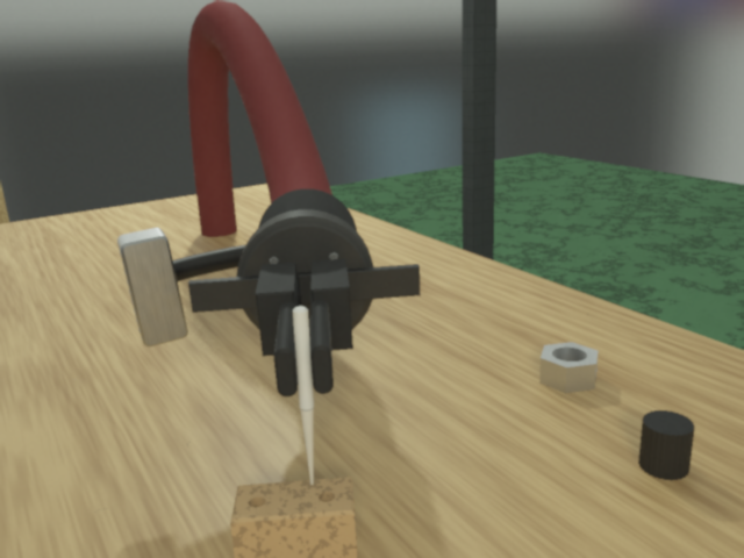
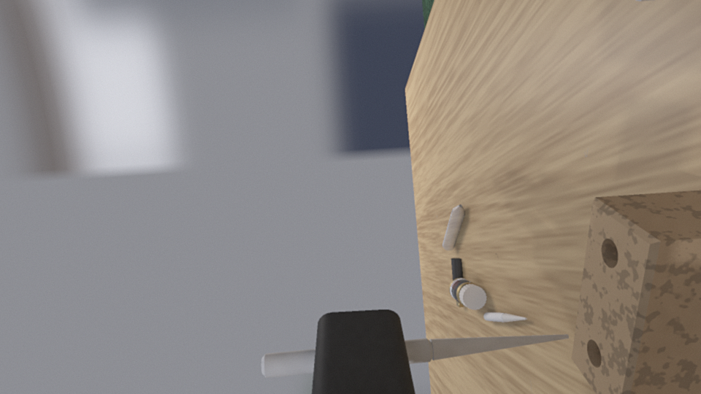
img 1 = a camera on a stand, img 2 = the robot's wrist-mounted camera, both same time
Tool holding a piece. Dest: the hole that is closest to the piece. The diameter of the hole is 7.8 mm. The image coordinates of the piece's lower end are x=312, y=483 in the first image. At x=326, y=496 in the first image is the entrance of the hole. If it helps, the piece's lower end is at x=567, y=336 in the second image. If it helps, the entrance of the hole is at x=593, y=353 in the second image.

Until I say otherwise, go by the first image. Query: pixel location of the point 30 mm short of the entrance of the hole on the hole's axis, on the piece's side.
x=322, y=441
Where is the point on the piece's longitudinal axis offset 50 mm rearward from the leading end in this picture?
x=305, y=386
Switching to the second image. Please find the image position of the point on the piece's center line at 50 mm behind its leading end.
x=393, y=353
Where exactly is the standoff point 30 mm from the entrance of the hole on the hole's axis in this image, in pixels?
x=490, y=360
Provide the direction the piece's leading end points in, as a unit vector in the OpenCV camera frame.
[1.00, -0.09, 0.03]
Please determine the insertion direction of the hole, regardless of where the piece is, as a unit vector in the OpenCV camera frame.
[1.00, -0.07, 0.01]
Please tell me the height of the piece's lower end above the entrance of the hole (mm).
8.0 mm
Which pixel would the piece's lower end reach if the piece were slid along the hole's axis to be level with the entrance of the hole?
x=595, y=334
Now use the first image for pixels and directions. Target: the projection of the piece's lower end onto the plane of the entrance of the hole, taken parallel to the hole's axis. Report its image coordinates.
x=313, y=498
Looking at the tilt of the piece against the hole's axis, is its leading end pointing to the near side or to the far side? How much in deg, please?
Near side, 1°
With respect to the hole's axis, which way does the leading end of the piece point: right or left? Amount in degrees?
Left, 1°
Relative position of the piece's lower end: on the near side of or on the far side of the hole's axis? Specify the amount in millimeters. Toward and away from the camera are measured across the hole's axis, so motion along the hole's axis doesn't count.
Near side, 0.1 mm
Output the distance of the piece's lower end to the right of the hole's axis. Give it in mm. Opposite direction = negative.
-6.3
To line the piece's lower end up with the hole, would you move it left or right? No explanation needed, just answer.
Right
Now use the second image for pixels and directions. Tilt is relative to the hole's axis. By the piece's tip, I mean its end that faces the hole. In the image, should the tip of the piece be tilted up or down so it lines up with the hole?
down
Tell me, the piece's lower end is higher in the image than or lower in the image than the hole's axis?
Higher
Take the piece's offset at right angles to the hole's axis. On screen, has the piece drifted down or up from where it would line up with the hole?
Up
